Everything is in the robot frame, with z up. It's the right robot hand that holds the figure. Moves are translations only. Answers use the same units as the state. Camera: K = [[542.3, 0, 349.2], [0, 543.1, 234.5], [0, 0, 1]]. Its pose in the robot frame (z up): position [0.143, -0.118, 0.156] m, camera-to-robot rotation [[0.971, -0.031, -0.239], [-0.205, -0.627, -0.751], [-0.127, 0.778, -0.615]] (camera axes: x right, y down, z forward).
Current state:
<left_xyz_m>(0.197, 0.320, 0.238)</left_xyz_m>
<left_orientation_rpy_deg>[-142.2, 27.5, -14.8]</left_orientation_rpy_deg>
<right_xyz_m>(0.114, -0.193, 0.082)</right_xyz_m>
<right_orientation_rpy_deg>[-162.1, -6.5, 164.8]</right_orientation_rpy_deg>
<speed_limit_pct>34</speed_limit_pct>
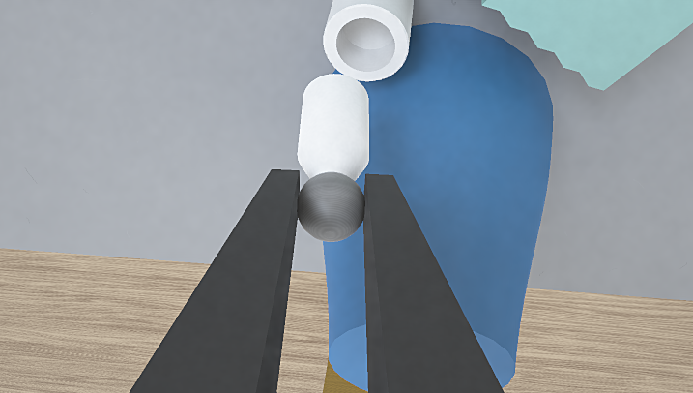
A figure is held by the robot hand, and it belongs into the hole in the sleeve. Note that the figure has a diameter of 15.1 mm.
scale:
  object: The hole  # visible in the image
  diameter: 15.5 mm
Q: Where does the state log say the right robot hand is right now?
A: (0.114, -0.193, 0.082)
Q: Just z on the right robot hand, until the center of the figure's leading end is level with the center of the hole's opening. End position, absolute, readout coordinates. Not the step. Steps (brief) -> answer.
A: Now at (0.114, -0.193, 0.082)
Move by (0.000, 0.000, -0.025)
x: 0.114 + 0.000 = 0.114
y: -0.193 + 0.000 = -0.193
z: 0.082 - 0.025 = 0.057
Answer: (0.114, -0.193, 0.057)
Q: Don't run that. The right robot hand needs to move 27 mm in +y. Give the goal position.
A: (0.114, -0.166, 0.082)
